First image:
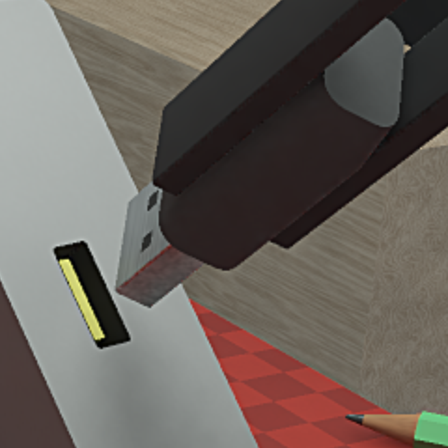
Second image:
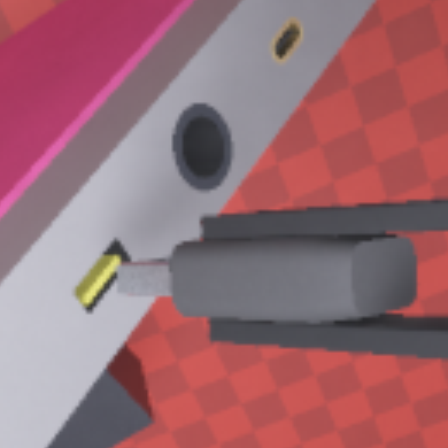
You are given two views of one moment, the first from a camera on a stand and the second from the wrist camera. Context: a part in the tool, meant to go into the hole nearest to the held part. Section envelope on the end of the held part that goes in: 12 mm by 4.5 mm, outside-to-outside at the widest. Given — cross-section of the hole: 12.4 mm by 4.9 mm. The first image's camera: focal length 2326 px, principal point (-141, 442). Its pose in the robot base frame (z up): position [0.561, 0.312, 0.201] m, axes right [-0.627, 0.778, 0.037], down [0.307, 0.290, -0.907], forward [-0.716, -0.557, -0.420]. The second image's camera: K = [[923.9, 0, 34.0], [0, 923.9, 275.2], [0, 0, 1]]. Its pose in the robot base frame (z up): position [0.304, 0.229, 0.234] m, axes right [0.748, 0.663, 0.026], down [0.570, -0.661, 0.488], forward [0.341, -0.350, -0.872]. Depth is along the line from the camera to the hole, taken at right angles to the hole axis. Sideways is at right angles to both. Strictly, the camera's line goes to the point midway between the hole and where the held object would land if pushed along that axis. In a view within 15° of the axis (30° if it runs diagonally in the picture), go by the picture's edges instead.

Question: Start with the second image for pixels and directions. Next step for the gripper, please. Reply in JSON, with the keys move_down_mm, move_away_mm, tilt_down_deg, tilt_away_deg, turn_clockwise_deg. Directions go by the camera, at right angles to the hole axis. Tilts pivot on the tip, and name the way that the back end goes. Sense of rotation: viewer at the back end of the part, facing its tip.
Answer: {"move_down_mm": 0.0, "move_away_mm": 0.0, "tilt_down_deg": 0, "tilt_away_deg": 1, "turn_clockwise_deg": -37}
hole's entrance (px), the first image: (91, 294)
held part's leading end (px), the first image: (138, 255)
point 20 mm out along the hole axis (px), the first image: (194, 208)
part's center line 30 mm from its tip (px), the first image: (309, 109)
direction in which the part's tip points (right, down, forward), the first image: [-0.44, 0.39, 0.81]
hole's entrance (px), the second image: (102, 275)
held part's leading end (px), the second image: (146, 275)
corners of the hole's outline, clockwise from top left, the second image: (116, 236), (132, 259), (89, 314), (72, 291)
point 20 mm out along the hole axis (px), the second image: (201, 275)
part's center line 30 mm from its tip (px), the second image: (321, 275)
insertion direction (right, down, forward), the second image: [-0.61, 0.00, 0.79]
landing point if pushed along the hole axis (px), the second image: (102, 275)
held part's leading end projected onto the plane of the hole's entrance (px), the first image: (91, 294)
